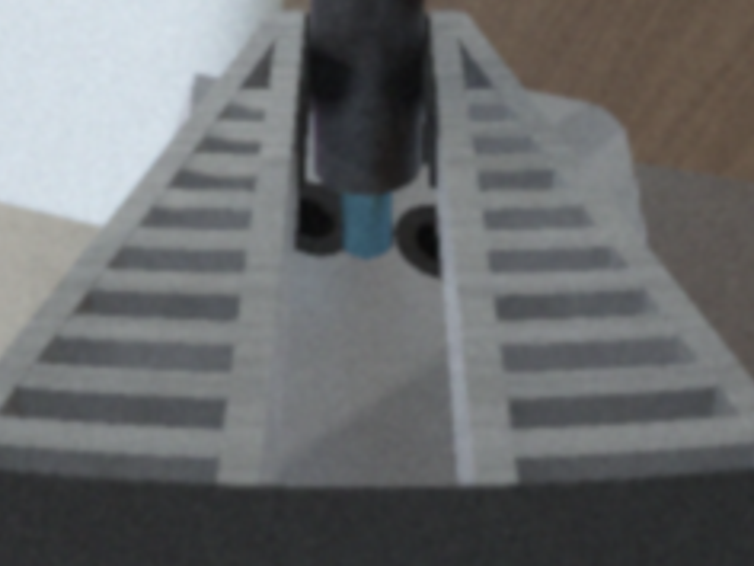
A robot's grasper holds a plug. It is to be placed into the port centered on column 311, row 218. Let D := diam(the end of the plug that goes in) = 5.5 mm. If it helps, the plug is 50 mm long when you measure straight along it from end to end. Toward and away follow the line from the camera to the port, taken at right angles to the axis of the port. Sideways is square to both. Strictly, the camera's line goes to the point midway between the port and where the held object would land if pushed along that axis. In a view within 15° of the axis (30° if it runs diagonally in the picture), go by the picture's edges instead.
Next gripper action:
Swing the plug's back end 21.8° to the right and 10.2° toward the viewer, pivoting on its leading end. Shift the plug 7 mm to the left and 3 mm away from the viewer. Then slide it straight in.
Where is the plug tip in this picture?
(367, 249)
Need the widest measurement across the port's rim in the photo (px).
52 px
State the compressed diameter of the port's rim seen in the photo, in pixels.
39 px
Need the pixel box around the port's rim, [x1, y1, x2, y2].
[286, 197, 336, 238]
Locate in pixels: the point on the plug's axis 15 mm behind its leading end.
(367, 133)
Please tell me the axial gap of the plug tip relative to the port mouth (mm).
3 mm
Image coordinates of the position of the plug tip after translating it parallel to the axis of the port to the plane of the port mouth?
(359, 263)
